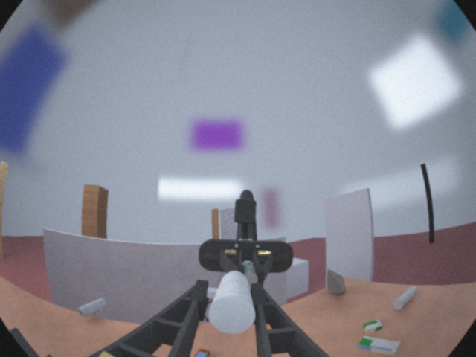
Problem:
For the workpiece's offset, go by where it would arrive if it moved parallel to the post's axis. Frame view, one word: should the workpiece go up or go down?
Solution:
down
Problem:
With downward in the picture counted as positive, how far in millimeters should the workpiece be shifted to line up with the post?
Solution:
+3.9 mm
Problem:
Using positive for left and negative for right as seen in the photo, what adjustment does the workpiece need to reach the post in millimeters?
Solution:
-15.6 mm
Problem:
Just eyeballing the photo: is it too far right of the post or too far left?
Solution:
It's too far left.
